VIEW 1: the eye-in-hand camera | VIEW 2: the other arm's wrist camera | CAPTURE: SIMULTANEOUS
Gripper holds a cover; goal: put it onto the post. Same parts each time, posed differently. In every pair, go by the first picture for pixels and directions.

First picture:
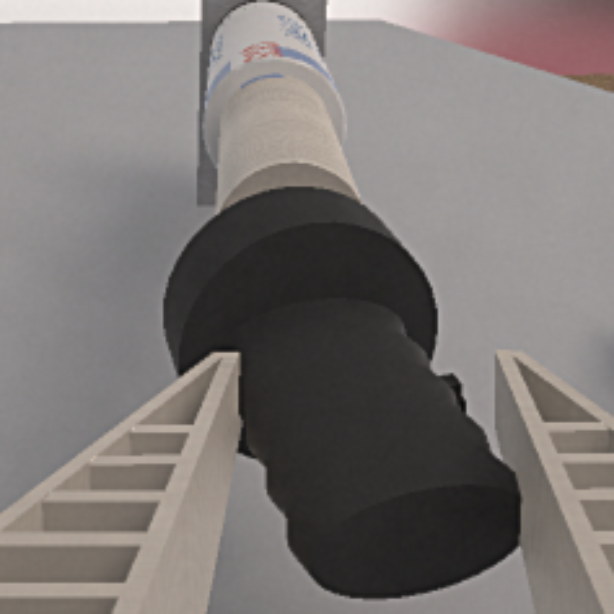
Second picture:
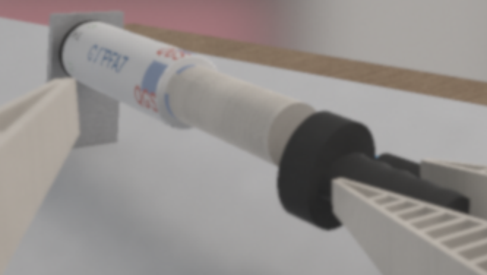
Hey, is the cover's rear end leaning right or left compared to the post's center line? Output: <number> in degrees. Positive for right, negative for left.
11
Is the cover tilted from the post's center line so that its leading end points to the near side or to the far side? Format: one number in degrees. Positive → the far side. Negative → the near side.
-7
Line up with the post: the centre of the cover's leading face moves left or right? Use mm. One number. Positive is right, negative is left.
1.9
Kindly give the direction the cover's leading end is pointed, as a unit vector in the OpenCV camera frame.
[-0.29, -0.32, 0.90]

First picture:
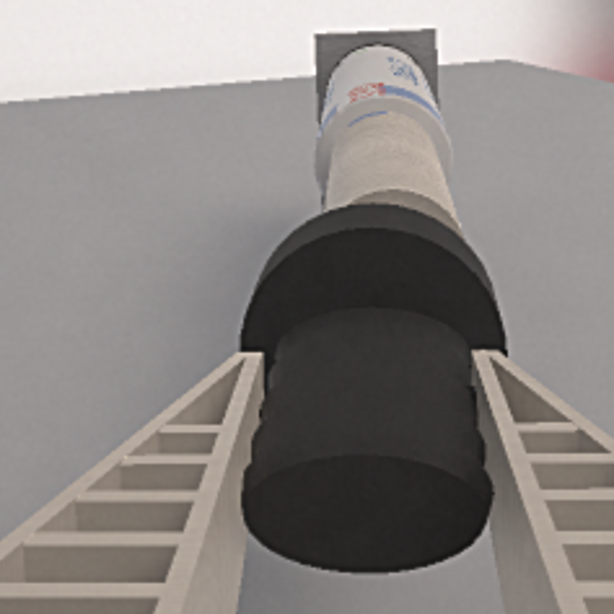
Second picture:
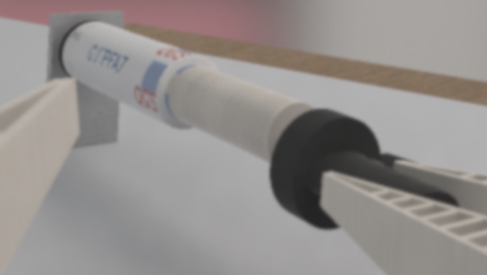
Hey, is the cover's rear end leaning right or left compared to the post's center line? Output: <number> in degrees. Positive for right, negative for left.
-2
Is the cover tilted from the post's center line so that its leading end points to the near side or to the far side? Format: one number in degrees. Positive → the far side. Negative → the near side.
0
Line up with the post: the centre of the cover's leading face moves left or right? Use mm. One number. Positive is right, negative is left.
3.0
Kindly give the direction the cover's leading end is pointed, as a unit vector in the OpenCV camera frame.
[0.06, -0.19, 0.98]
